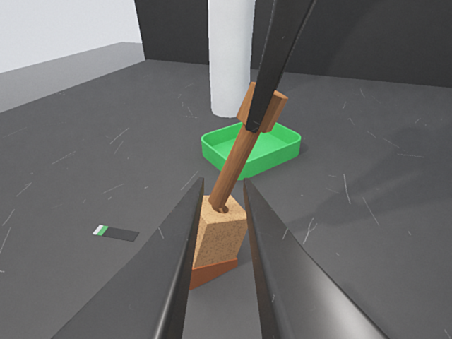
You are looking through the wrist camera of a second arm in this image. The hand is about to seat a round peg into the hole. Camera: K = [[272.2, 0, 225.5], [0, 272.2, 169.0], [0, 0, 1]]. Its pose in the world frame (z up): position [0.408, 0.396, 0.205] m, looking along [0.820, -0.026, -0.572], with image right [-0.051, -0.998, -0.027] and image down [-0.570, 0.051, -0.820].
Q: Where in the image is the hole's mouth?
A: (220, 208)

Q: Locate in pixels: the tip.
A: (216, 202)

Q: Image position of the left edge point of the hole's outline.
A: (211, 205)

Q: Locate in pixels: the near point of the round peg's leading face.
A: (214, 207)

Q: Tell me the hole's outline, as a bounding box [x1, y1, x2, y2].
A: [211, 202, 228, 213]

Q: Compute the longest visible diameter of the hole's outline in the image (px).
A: 18

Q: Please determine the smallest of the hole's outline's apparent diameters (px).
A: 10

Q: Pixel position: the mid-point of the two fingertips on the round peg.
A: (253, 127)

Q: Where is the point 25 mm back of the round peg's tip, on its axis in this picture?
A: (229, 175)

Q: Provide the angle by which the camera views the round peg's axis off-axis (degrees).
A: 59

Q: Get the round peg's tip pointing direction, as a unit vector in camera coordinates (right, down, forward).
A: [-0.39, 0.83, 0.40]

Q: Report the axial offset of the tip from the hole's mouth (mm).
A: 6.4

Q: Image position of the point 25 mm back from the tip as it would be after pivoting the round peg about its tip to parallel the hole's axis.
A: (225, 174)

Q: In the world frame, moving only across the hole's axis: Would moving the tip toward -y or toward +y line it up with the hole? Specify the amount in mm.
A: 4.8 mm -y

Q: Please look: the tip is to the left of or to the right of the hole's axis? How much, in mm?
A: 4.2 mm left

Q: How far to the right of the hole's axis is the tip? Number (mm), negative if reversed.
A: -4.2

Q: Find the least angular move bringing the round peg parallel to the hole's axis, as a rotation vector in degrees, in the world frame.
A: [-6, 1, 2]

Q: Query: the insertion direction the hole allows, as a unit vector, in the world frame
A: [-0.16, 0.31, -0.94]

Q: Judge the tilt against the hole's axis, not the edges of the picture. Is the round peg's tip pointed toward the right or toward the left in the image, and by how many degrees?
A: Toward the left, 7°

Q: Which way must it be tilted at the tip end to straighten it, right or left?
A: right

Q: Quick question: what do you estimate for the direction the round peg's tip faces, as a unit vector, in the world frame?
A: [-0.12, 0.42, -0.90]
